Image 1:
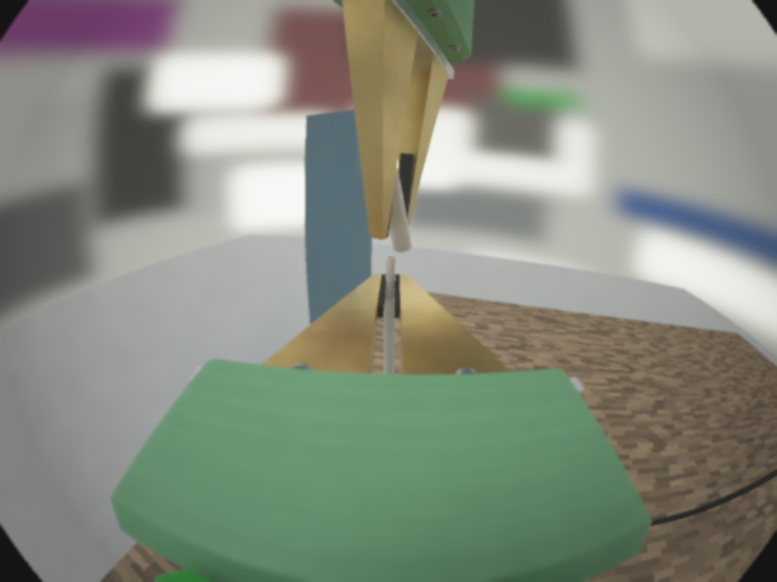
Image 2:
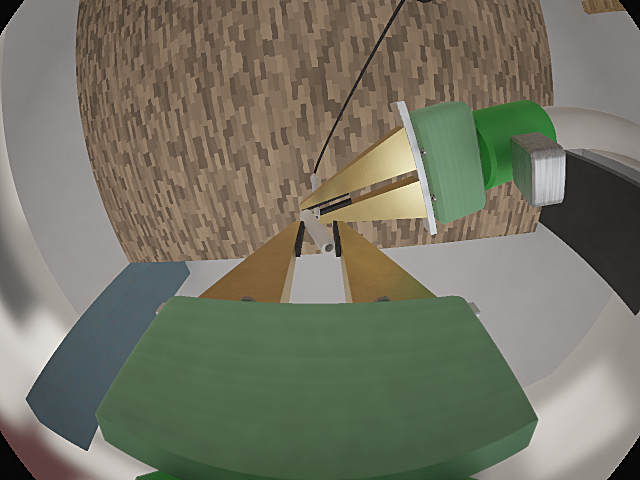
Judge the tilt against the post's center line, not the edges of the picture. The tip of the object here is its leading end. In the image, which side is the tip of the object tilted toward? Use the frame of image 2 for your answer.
Left

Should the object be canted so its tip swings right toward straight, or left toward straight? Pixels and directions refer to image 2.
Right

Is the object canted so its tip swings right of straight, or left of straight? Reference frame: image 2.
Left

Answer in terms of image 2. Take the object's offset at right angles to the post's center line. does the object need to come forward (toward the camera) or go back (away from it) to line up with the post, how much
back, 2.8 mm

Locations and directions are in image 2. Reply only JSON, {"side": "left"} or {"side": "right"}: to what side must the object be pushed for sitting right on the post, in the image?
{"side": "right"}

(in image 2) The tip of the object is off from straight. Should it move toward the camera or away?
away
